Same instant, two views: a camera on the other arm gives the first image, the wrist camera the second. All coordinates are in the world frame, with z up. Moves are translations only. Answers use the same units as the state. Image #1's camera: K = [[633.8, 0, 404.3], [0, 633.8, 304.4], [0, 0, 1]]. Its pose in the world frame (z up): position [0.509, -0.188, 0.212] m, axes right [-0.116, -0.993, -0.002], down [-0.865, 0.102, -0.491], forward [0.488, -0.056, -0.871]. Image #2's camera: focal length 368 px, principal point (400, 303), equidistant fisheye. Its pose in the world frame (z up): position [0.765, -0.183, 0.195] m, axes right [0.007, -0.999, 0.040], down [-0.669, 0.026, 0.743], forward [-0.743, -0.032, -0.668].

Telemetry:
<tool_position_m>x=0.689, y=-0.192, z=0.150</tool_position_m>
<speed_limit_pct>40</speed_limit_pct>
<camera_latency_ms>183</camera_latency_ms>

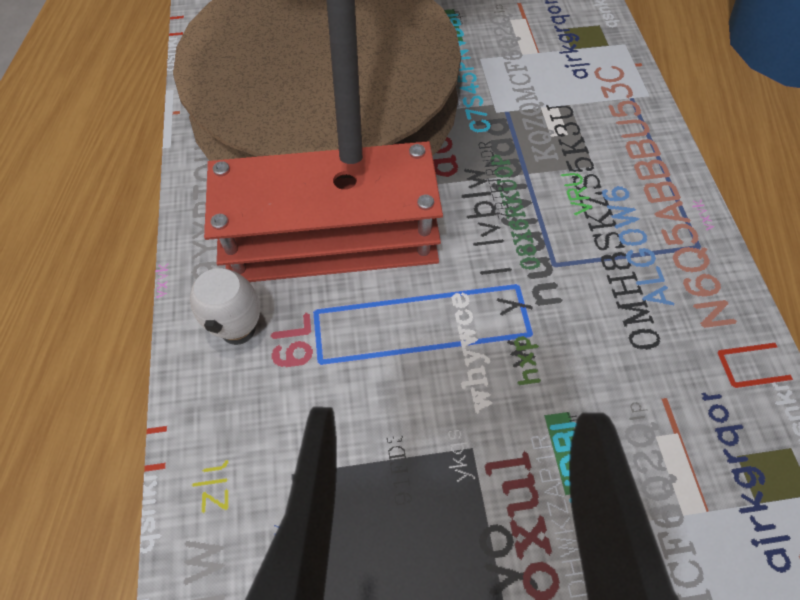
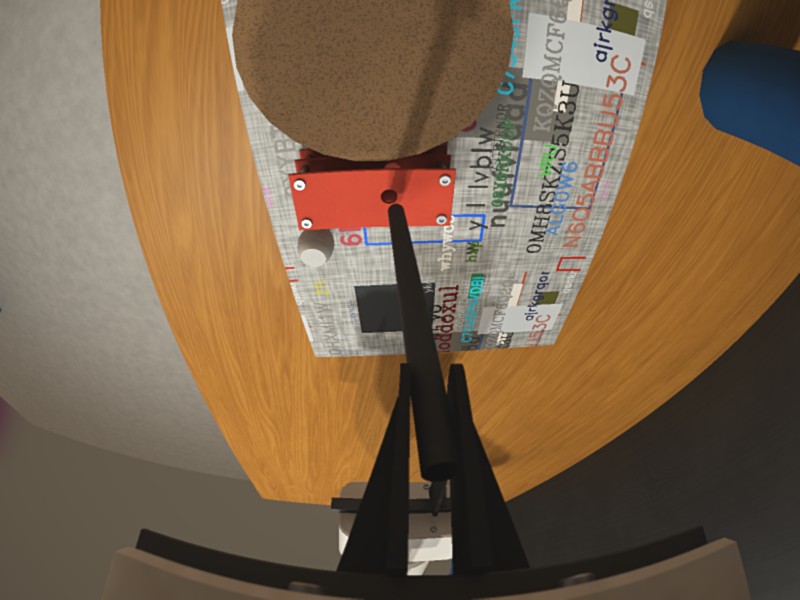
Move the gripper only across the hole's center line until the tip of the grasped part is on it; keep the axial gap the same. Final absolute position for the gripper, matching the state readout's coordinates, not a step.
x=0.690, y=-0.189, z=0.150
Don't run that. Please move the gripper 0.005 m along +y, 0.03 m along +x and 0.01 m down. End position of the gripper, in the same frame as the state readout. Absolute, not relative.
x=0.719, y=-0.187, z=0.140
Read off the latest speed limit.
40%
